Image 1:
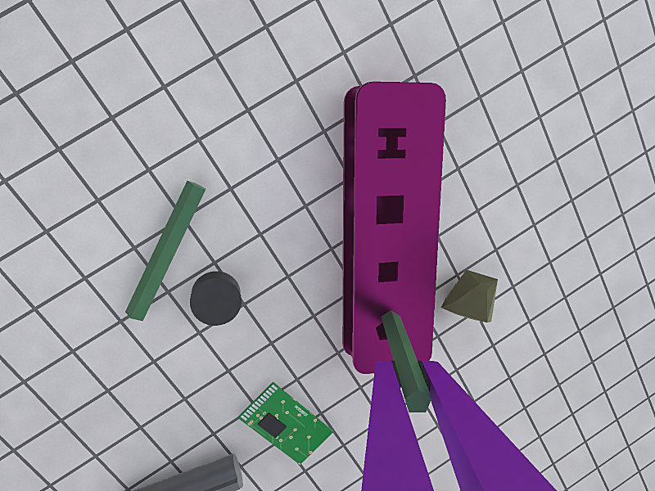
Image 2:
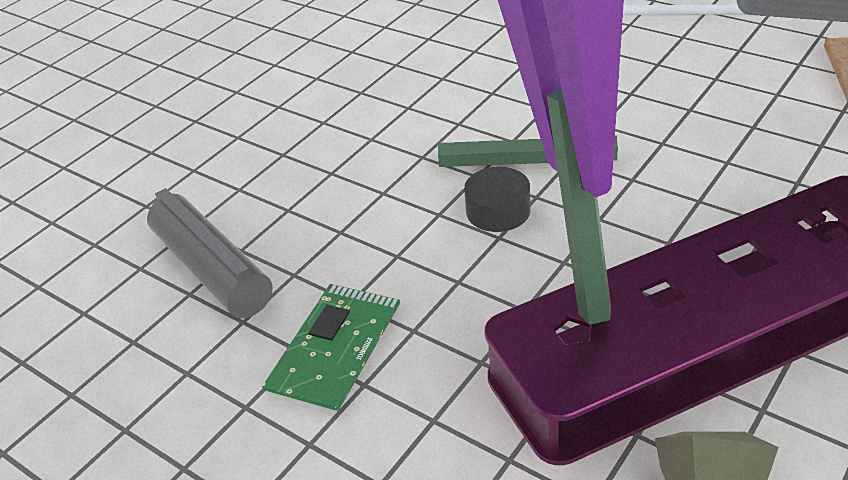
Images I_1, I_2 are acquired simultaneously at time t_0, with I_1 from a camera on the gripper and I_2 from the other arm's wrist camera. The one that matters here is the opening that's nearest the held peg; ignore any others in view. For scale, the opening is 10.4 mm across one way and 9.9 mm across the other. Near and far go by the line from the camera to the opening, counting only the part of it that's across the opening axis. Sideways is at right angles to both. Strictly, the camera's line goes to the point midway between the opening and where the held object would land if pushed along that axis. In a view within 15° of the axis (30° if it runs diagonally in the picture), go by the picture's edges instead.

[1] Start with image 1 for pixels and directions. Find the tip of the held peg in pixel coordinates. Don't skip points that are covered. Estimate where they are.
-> (390, 319)
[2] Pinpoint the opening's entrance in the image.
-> (386, 330)
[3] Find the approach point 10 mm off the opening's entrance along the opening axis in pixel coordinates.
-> (394, 339)
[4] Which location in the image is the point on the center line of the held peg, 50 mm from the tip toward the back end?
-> (409, 376)
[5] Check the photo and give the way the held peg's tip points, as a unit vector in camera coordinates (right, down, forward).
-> [-0.01, -0.26, 0.97]
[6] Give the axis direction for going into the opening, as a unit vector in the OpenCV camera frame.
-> [-0.22, -0.23, 0.95]
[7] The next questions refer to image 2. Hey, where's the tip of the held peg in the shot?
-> (596, 314)
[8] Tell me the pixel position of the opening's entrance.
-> (573, 330)
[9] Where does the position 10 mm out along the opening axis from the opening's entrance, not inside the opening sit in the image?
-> (573, 304)
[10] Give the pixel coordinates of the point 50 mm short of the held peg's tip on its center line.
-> (574, 151)
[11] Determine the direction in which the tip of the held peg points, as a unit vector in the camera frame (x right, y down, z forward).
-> [0.21, 0.84, 0.50]
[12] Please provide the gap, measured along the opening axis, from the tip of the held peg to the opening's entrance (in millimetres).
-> 3 mm
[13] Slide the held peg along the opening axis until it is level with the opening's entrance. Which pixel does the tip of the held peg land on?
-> (595, 322)
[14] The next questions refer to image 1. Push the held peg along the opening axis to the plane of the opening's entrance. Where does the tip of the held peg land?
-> (388, 316)
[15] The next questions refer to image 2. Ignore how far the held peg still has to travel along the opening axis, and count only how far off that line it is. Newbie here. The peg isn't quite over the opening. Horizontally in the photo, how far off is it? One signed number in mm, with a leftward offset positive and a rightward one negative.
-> -6 mm
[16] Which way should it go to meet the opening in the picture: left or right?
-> Left
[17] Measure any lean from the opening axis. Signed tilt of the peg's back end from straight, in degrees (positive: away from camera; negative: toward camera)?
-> +10°
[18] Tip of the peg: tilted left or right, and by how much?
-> Right by 8°
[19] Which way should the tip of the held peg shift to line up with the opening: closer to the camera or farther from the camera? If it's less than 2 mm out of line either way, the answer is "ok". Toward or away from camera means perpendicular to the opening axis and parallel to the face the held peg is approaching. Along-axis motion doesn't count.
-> Closer
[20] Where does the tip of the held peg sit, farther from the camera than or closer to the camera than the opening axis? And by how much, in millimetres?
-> Farther, 3 mm
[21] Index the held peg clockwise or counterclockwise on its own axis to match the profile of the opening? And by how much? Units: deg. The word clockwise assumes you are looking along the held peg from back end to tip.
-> 0°
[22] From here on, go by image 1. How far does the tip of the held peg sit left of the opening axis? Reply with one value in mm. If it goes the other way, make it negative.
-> -5
